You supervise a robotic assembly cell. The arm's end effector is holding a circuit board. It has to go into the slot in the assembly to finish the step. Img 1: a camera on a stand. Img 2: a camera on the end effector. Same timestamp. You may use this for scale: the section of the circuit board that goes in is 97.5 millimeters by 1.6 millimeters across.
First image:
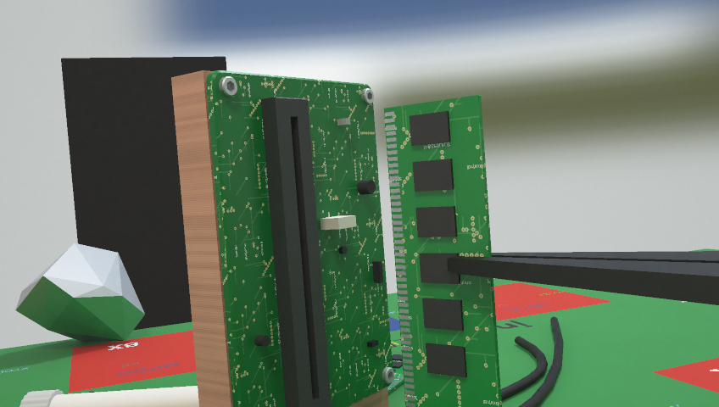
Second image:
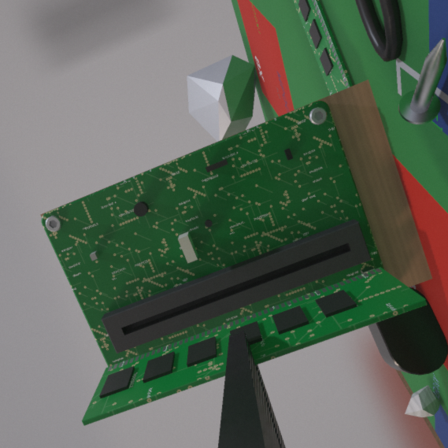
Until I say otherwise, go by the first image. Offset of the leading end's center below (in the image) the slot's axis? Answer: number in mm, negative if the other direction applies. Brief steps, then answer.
Leading end at (396, 262), slot at (305, 259)
Gap along the axis ≈ 37.9 mm
Pushed straight in, it lands at (306, 260)
Its miss has a component of 1.3 px toward the bottom of the picture
Scale that way ≈ 2.88 px/mm
Offset = 1.3 / 2.88 = 0.5 mm
So: 0.5
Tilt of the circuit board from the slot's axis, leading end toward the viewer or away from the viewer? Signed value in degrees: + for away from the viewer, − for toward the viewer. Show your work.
Leading end at (396, 262)
10 mm back along its center line: (422, 263)
If it were straight, that would be at (422, 263)
The difference has a component of 0.1 px toward the viewer
At about 1.74 px/mm, that's 0.1 / 1.74 = 0.1 mm
Its tail end leans asin(0.1 / 10) = 1° that way, so its leading end points away from the viewer
So: 1
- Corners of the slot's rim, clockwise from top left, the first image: (290, 118), (297, 118), (319, 396), (312, 399)
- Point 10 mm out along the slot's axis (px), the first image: (327, 259)
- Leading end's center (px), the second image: (239, 321)
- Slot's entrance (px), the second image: (233, 290)
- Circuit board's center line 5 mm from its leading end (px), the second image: (240, 326)
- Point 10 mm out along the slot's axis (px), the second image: (234, 297)
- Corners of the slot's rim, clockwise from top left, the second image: (122, 327), (346, 243), (349, 251), (125, 334)
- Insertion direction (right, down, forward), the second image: [0.04, -0.20, 0.98]
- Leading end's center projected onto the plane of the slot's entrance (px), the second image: (233, 288)
